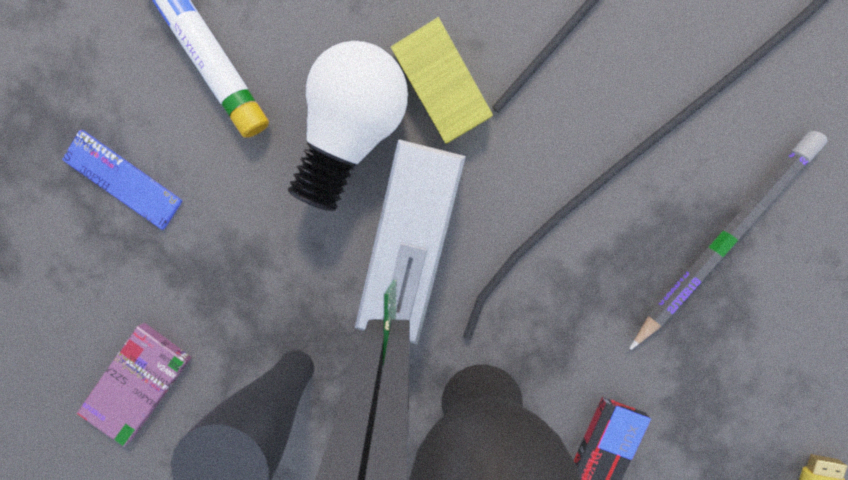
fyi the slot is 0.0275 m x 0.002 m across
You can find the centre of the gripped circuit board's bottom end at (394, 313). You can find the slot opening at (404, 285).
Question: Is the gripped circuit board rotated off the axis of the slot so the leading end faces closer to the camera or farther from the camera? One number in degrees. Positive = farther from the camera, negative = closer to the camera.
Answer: 7
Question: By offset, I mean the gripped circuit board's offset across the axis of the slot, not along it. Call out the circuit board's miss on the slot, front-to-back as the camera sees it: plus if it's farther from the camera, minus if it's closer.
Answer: +3.2 mm
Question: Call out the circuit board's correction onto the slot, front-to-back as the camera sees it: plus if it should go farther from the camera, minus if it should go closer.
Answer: -3.2 mm
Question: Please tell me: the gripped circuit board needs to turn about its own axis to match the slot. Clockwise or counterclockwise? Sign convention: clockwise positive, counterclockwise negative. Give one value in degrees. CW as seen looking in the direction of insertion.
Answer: 13
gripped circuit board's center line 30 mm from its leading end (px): (388, 329)
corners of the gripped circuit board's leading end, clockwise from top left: (392, 279), (396, 279), (396, 346), (392, 346)
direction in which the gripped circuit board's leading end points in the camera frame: [0.00, -0.02, 1.00]
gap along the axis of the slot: 32.8 mm
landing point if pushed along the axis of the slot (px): (402, 291)
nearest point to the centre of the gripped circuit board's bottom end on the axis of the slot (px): (396, 306)
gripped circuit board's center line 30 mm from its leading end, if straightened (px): (384, 340)
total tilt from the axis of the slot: 7 degrees
